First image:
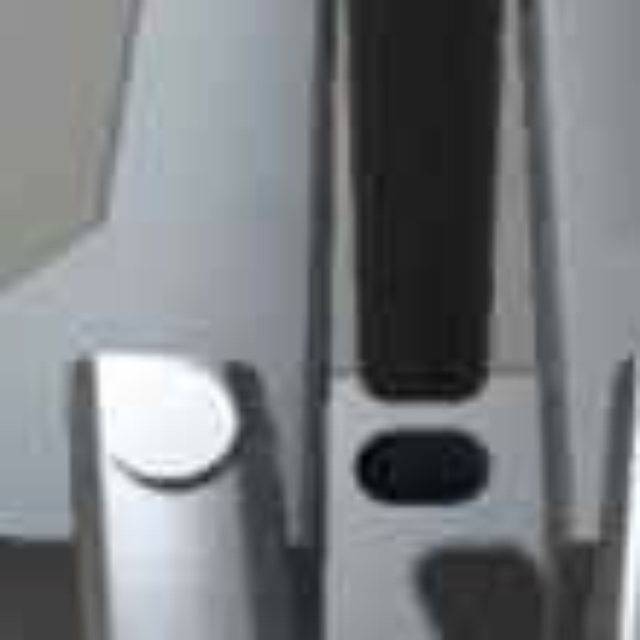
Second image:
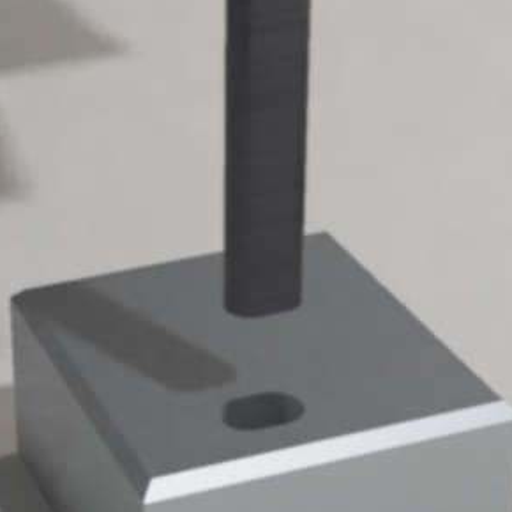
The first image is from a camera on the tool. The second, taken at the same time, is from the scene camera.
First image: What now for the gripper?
It's lined up and straight, so slide it straight in.
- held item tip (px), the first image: (423, 370)
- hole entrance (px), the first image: (422, 467)
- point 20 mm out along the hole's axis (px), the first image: (423, 318)
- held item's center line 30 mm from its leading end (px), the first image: (424, 97)
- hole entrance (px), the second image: (261, 411)
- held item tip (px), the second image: (262, 302)
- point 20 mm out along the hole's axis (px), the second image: (263, 247)
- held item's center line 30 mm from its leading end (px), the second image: (267, 35)
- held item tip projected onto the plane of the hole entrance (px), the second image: (261, 410)
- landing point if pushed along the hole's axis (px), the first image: (422, 467)
